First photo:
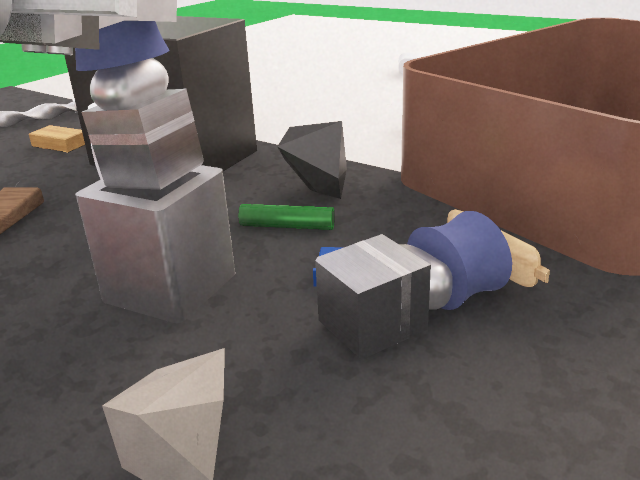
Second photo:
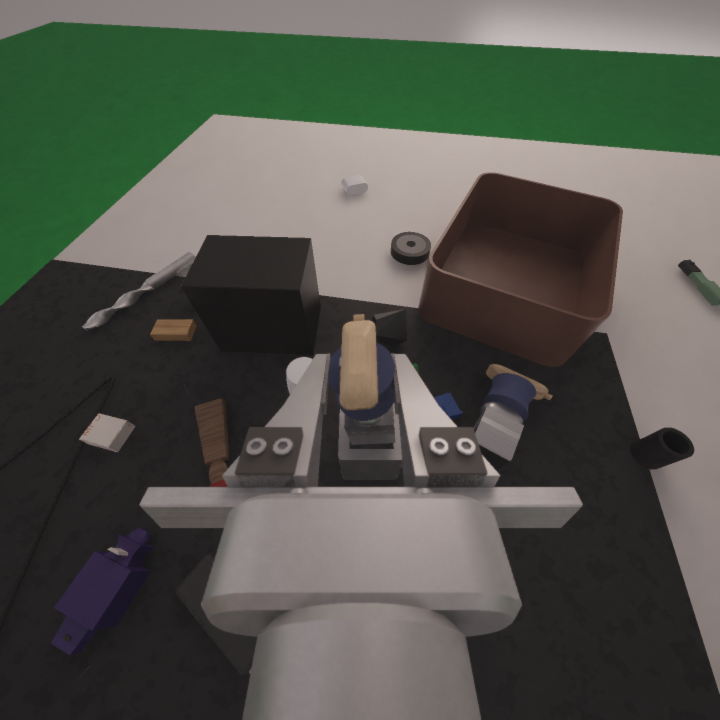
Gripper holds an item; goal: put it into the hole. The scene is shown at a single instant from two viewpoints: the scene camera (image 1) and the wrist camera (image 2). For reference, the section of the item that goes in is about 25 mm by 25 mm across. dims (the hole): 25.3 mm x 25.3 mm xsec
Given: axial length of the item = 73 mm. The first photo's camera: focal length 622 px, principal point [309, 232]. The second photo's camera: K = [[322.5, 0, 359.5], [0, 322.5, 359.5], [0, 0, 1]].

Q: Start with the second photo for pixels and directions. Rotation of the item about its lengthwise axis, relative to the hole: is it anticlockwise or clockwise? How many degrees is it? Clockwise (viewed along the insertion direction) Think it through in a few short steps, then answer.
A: Across its leading end, its midline runs from [353, 425] to [393, 423]
Matched to the hole, that would run from [353, 425] to [393, 423]
So it's rolled about 0°
=> 0°

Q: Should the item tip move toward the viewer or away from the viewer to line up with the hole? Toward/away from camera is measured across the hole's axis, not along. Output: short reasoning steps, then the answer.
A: The second photo: leading end at [373, 424], hole at [371, 428]
The first photo: leading end at [156, 175], hole at [151, 181]
Let g be the gap along the axis, d the offset away from the second photo's camera, and s the offset to the right in the second photo
s ≈ 1.0 mm
In the second photo it looks 2.4 mm out along the axis: 0.38 g + 0.93 d - 0.01 s = 2.4
In the first photo it looks 1.7 mm out along the axis: 0.93 g + 0.25 d - 0.28 s = 1.7
Solving: g = 1.6 mm, d = 1.9 mm
=> toward

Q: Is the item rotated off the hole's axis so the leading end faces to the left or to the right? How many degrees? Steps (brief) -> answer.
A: Leading end at [373, 424]
50 mm back along its center line: [363, 381]
If it were straight, that would be at [376, 381]
The difference has a component of 13.3 px to the left
At about 2.16 px/mm, that's 13.3 / 2.16 = 6.2 mm
Its back end leans asin(6.2 / 50) = 7° that way, so its leading end points to the right
=> right, 7°

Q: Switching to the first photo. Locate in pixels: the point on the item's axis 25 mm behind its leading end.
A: [136, 106]

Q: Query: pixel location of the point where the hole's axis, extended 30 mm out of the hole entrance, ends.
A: [135, 98]

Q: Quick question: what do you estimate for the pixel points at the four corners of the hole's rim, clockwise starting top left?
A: [98, 190], [146, 164], [201, 173], [156, 201]

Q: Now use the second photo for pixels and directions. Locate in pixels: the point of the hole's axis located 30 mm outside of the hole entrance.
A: [372, 405]

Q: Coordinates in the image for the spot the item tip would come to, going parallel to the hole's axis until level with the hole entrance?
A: [373, 425]

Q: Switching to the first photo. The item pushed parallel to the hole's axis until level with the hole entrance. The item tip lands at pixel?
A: [156, 180]

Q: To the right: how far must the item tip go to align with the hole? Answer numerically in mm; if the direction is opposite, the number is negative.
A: -2.1
